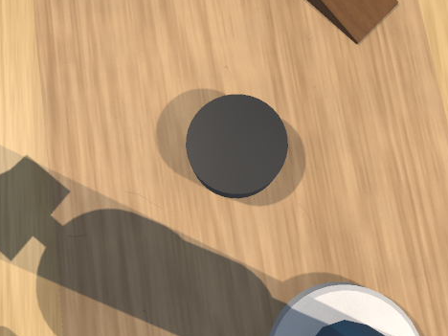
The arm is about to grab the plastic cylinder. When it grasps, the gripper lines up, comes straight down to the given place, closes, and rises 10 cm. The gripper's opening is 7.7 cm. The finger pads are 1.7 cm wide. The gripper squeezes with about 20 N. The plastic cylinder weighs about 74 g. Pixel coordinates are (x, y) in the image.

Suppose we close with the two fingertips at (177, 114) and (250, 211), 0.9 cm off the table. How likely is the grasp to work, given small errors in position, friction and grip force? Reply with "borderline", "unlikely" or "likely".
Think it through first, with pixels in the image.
Way in: clear.
The fingers overlap it by 1.9 cm from their tips.
Width at the pads: 5.7 cm
Once gripped, the pads press on it about 15° from head-on.
Weight: about 74 g
Center of mass: (236, 147), 1.6 cm horizontally from the middle of where it's gripped
The pads can hold that.
Answer: likely
